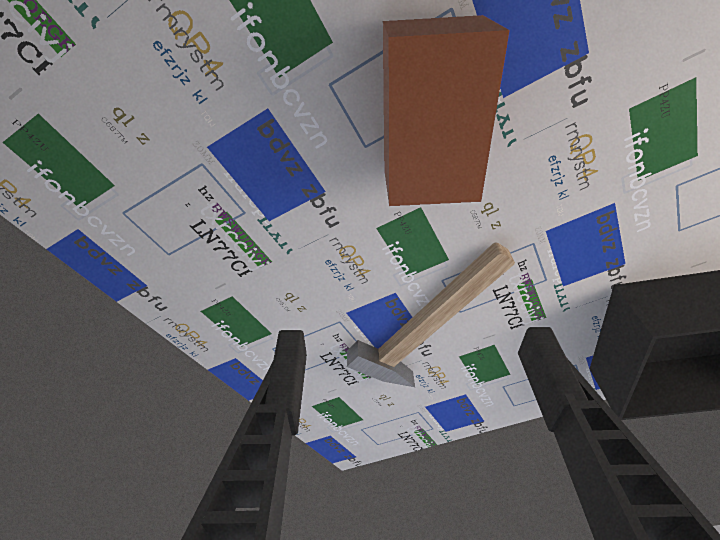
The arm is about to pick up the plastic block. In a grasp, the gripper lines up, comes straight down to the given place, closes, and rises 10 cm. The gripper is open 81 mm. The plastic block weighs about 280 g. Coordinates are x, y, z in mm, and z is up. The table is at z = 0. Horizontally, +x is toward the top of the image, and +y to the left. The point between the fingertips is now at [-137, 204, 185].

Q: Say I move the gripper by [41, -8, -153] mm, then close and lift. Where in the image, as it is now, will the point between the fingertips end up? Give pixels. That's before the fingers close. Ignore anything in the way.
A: [404, 101]

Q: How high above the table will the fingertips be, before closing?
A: 32 mm

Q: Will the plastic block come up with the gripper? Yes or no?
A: No

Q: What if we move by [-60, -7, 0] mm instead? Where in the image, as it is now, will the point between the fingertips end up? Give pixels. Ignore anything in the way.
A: [417, 425]

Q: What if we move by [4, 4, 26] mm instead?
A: [412, 397]

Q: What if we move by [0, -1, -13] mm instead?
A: [413, 317]

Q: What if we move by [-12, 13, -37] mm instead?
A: [373, 297]

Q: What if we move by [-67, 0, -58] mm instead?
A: [392, 339]

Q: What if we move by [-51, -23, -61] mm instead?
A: [433, 317]

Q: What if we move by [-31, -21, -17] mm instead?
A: [448, 356]

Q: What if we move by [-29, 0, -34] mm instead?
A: [400, 327]
